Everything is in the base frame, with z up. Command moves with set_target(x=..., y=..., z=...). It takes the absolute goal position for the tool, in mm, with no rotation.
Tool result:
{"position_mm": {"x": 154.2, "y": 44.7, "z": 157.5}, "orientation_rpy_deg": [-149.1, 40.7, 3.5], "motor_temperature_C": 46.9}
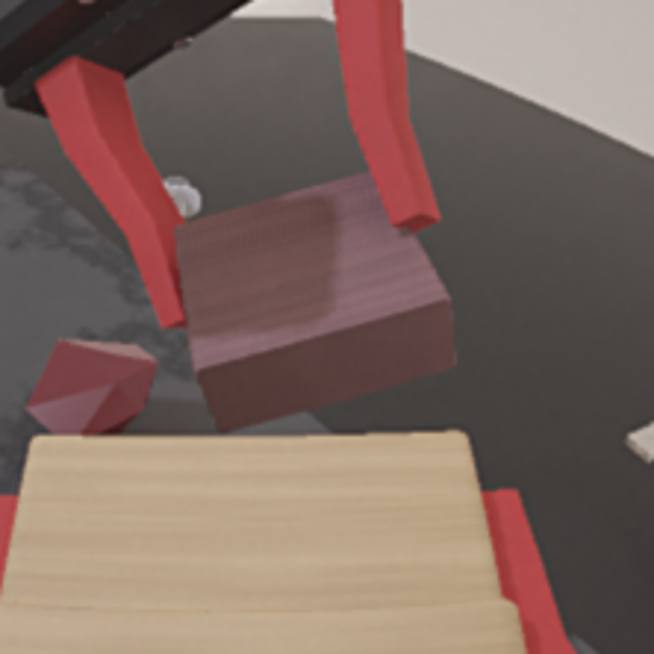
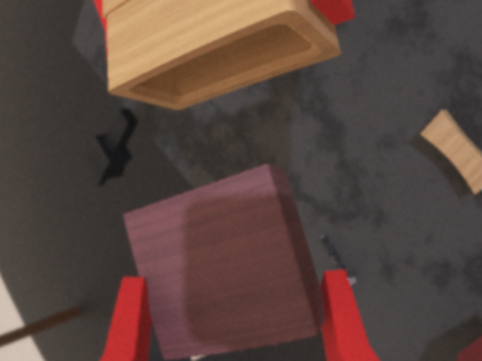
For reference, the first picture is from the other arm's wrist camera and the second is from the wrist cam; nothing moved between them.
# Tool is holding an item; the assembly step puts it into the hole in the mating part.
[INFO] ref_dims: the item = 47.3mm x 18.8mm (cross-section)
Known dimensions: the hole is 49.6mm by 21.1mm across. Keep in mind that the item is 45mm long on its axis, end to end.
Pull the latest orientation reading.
[-149.1, 40.7, 3.5]
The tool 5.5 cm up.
set_target(x=154.2, y=44.7, z=212.5)
